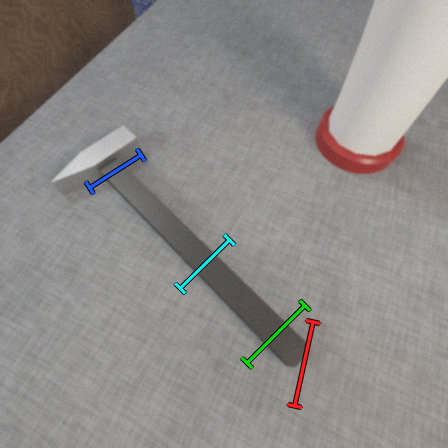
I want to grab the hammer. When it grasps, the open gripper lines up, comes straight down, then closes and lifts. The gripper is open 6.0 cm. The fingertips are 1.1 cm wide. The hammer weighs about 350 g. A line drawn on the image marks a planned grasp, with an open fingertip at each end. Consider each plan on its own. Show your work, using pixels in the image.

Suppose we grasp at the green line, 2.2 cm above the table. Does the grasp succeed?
Open fingertips: (247, 362) and (304, 305)
Way in: clear.
Between the pads: nothing. They close 0.5 cm short of it.
Answer: No.

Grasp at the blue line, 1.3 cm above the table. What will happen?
Open fingertips: (89, 187) and (141, 155)
Way in: clear.
The fingers overlap it by 0.4 cm from their tips.
Width at the pads: 2.0 cm
Once gripped, the pads press on it head-on.
Weight: about 350 g
Center of mass: (116, 170), 0.4 cm horizontally from the middle of where it's gripped
The pads can hold that.
Answer: It's held firmly, and lifts cleanly.
